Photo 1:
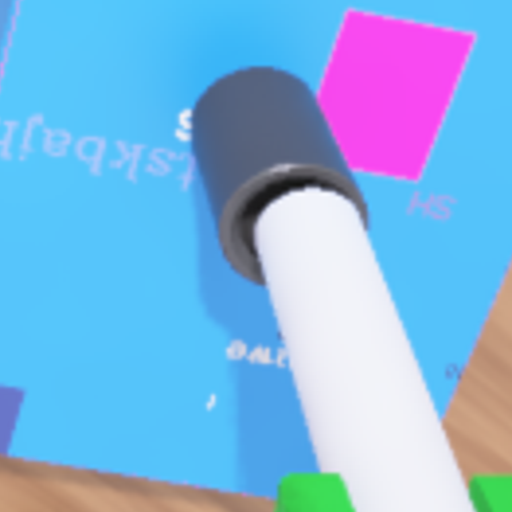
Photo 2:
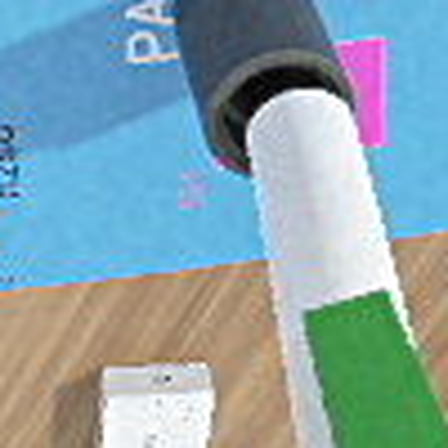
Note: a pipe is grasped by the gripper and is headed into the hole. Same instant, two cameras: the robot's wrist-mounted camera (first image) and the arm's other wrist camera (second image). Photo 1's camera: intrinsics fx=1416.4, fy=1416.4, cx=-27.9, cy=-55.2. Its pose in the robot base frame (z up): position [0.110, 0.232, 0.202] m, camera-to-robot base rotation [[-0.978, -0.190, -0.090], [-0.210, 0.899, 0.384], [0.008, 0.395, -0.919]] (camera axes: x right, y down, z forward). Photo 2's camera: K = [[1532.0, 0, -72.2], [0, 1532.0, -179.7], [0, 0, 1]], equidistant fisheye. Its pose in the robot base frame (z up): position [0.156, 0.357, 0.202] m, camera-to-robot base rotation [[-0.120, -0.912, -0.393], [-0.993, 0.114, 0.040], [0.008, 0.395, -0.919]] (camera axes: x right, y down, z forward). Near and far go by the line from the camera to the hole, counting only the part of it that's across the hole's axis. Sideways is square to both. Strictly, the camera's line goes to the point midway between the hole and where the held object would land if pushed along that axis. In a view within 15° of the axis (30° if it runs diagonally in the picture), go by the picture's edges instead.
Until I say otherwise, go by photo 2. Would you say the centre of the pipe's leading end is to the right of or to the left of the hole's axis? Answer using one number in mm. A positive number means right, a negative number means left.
+1.7

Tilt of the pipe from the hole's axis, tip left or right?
Right

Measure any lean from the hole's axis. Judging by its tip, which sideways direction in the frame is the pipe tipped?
Right

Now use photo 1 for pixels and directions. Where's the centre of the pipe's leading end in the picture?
(307, 232)

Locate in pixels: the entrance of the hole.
(294, 229)

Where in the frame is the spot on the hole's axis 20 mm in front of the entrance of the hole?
(332, 330)

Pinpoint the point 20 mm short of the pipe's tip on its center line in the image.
(346, 346)

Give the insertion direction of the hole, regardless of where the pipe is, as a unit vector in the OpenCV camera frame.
[-0.01, -0.39, 0.92]

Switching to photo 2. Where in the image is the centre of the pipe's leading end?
(300, 133)

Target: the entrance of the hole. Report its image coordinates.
(280, 118)

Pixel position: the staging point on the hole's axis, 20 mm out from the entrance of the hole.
(316, 218)

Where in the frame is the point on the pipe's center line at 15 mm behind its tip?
(318, 211)

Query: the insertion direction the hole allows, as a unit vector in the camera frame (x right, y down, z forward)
[-0.01, -0.39, 0.92]

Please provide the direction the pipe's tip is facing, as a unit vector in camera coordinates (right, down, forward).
[0.07, -0.42, 0.91]

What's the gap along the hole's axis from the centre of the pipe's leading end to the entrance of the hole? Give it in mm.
3.0 mm

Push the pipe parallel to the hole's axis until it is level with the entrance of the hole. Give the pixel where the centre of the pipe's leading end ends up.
(295, 119)

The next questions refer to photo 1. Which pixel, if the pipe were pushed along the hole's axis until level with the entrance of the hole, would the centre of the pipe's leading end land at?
(302, 218)
